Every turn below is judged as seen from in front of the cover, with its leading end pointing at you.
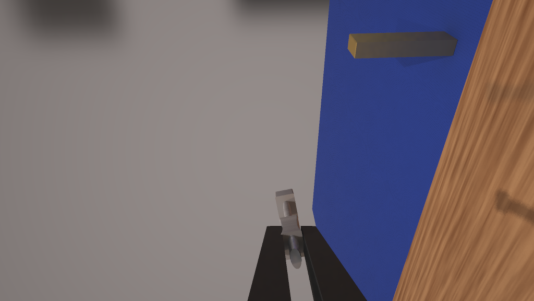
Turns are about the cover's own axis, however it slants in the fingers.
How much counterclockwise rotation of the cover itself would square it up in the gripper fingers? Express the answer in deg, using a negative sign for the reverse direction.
+11
